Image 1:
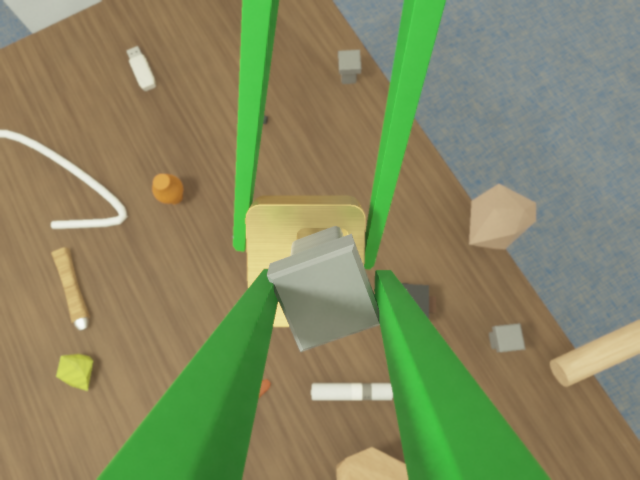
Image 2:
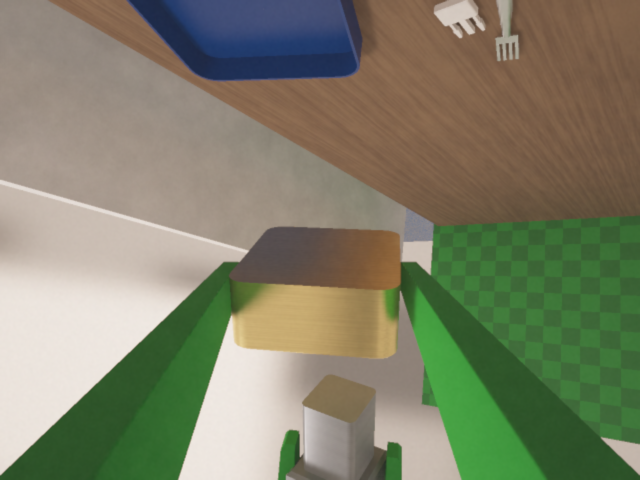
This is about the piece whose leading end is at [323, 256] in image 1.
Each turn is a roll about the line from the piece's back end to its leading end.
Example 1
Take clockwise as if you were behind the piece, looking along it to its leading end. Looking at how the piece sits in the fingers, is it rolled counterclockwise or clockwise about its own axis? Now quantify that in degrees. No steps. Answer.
21.0° counterclockwise

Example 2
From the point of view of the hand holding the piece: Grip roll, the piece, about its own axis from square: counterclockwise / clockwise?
counterclockwise
